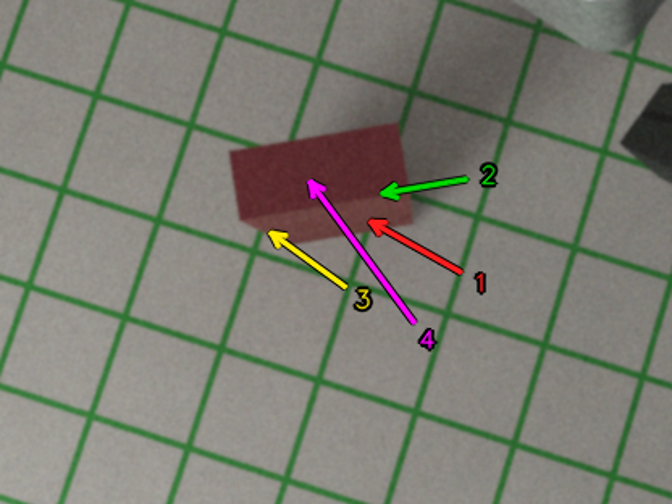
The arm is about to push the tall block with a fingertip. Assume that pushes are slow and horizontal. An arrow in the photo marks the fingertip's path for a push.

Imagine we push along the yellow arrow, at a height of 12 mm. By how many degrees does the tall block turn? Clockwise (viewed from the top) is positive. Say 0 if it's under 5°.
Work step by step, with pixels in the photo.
The push goes from [345, 286] to [271, 233].
In the photo, it goes mostly left.
The center of mass is at [335, 193]. Projected to the push's height, it's at [344, 206].
The push's line passes below the center of mass.
Pushing left, below the center of mass, turns it clockwise.
Answer: 26
